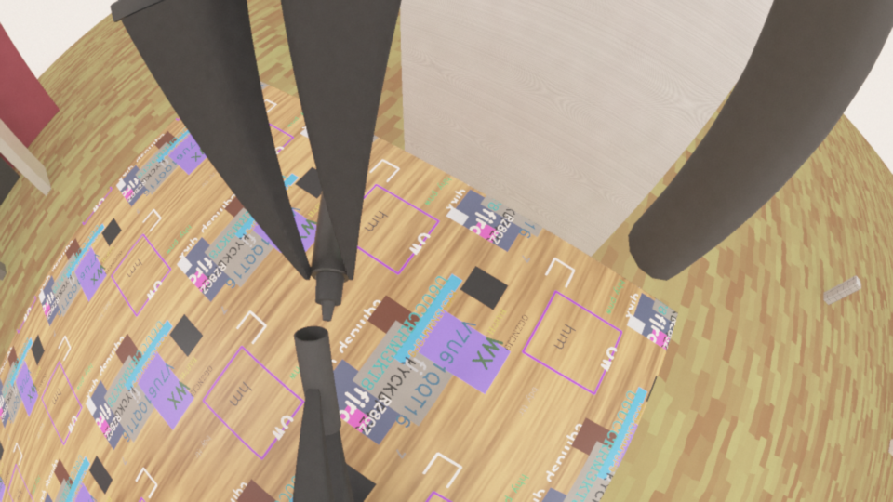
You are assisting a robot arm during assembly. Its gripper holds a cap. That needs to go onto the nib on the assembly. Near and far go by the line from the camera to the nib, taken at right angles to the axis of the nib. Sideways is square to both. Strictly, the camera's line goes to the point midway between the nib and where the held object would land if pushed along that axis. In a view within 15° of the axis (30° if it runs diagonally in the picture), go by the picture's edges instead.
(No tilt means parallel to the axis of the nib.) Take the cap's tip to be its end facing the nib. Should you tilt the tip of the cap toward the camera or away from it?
away

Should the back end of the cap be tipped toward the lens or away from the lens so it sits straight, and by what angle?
Toward the lens, 38°

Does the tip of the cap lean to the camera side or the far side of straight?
It leans to the camera side, by 38°.

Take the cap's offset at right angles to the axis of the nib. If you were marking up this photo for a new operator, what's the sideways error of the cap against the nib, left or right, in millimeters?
Left, 6 mm

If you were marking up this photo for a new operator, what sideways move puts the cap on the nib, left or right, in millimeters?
Right, 6 mm

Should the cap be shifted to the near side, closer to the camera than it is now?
Yes

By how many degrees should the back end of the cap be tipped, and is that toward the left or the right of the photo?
10°, toward the left.
